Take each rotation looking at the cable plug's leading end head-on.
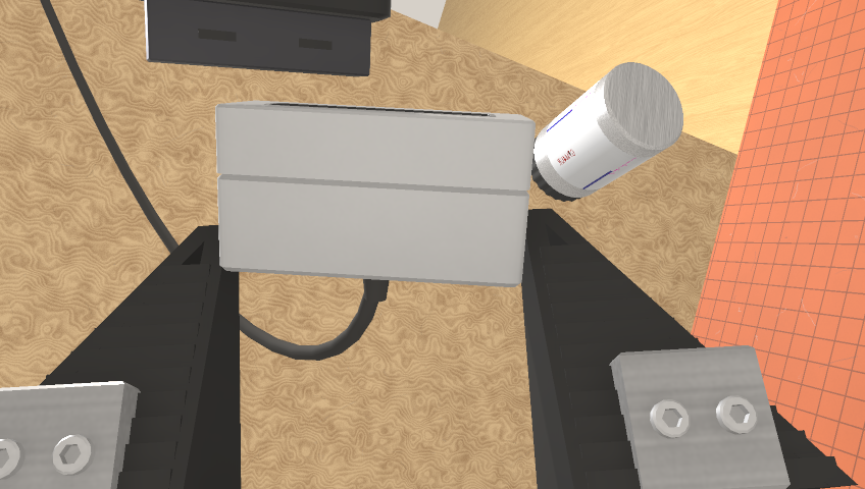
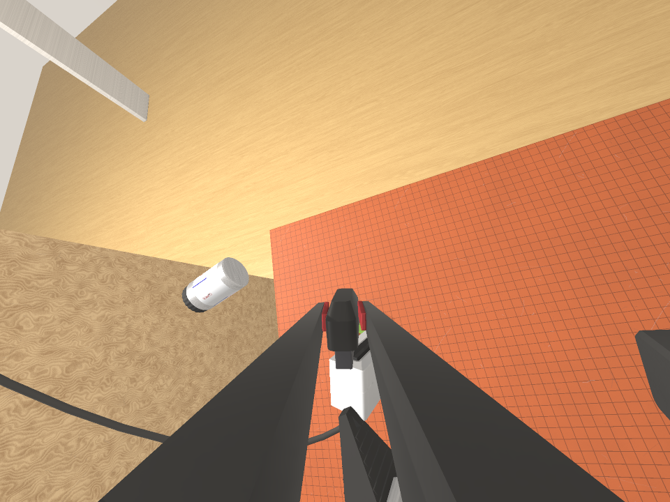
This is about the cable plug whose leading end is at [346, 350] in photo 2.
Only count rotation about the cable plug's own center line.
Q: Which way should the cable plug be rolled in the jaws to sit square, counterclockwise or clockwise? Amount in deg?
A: Clockwise, 6 degrees
